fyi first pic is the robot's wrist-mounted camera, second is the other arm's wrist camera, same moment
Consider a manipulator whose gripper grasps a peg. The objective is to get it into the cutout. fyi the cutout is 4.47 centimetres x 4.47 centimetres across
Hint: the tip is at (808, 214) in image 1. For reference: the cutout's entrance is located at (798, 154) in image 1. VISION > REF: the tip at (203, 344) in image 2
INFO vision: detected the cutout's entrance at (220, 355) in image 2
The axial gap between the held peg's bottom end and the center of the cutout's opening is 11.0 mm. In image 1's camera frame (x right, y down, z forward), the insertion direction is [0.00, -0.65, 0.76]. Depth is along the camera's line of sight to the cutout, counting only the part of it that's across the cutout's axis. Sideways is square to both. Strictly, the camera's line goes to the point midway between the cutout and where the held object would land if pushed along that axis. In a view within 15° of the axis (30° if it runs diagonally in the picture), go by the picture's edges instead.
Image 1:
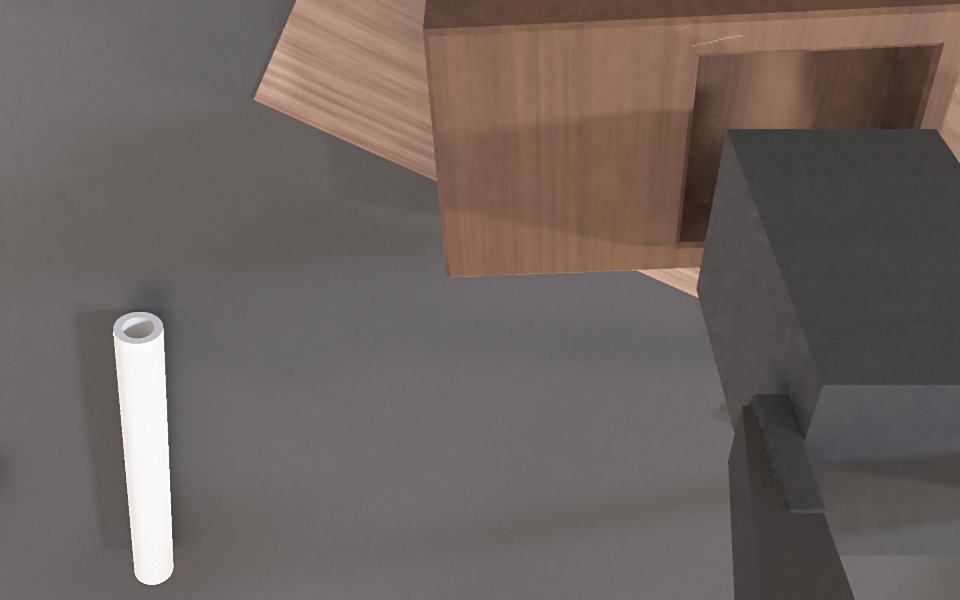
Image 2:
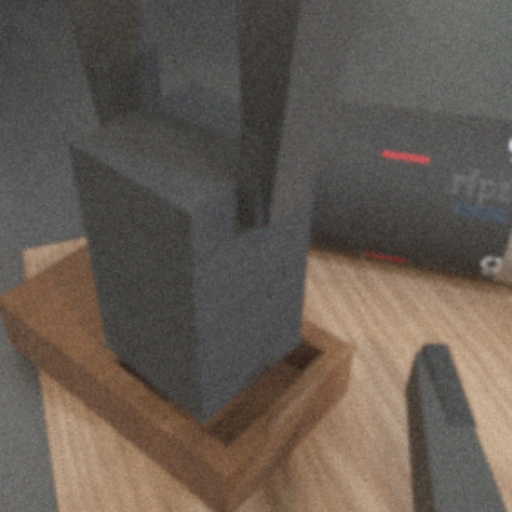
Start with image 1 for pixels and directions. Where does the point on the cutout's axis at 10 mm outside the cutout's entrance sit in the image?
(811, 181)
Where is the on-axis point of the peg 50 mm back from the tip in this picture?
(888, 395)
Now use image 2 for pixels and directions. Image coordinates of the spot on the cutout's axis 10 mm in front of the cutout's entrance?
(219, 332)
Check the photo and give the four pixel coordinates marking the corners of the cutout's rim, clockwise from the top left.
(115, 361), (214, 285), (323, 349), (227, 443)
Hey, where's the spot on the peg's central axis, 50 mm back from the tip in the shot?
(196, 201)
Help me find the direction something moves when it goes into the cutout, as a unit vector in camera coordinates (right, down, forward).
[0.02, 0.75, 0.67]
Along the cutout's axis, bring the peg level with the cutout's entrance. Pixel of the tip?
(204, 370)
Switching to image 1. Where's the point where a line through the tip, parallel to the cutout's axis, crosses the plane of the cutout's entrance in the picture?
(794, 183)
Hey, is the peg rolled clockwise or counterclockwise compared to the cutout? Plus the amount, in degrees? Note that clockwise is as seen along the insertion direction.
clockwise, 2.9°
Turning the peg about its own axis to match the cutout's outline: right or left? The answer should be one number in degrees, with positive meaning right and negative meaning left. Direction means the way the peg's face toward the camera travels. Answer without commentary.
-2.9
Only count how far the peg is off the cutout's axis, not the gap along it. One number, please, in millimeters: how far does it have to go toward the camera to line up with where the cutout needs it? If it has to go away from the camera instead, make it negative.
+6.6 mm
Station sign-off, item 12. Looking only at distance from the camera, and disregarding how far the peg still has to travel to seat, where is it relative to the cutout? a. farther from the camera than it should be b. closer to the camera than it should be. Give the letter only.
a
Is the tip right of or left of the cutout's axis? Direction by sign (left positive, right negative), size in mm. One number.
3.1
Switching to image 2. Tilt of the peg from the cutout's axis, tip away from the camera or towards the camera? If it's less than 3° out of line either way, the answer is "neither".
neither
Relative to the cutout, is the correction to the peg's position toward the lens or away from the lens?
Away from the lens
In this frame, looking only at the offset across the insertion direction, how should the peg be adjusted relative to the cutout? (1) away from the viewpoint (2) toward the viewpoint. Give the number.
1
